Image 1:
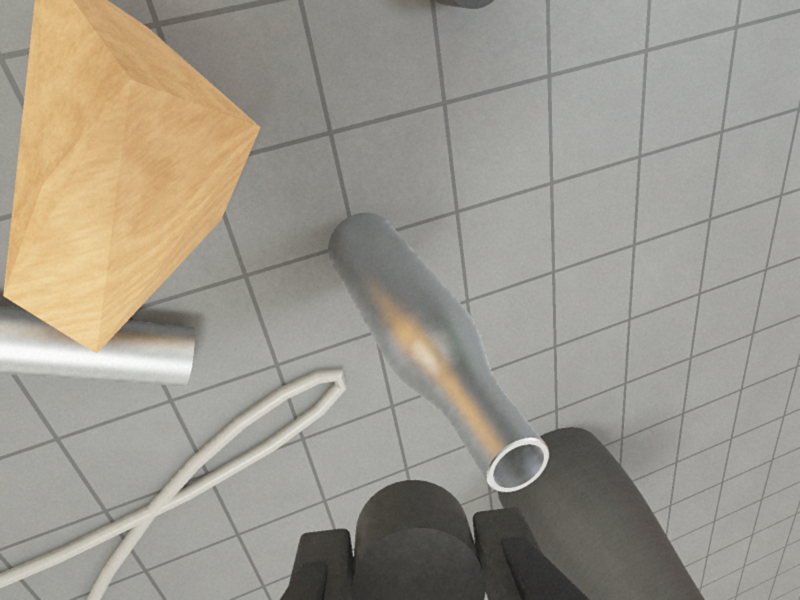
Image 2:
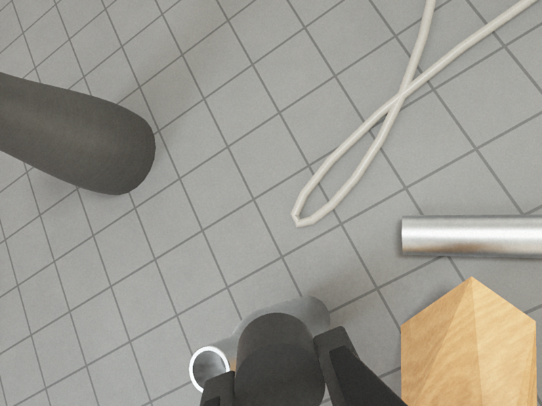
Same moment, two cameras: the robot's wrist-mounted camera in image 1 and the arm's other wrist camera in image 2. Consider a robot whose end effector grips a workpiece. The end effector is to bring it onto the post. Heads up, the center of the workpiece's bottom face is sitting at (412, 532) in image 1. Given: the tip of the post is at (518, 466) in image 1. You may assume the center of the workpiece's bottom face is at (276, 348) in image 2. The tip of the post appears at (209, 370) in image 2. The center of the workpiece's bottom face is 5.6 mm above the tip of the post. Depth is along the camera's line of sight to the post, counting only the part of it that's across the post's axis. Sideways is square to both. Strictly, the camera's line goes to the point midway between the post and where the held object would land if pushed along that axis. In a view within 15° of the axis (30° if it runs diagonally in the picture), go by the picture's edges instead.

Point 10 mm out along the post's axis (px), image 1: (551, 511)
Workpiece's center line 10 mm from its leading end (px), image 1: (416, 571)
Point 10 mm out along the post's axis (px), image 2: (187, 381)
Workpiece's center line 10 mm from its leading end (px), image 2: (278, 373)
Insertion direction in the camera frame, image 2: [0.35, 0.14, 0.93]
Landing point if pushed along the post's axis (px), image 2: (284, 343)
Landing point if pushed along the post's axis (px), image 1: (400, 504)
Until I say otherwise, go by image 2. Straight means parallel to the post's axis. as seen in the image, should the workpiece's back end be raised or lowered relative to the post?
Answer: it should be raised.
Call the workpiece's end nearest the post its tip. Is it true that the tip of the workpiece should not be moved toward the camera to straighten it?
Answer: No
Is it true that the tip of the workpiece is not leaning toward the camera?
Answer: Yes
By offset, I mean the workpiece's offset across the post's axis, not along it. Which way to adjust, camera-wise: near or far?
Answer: Far.
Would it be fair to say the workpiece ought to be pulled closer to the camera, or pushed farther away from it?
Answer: pushed
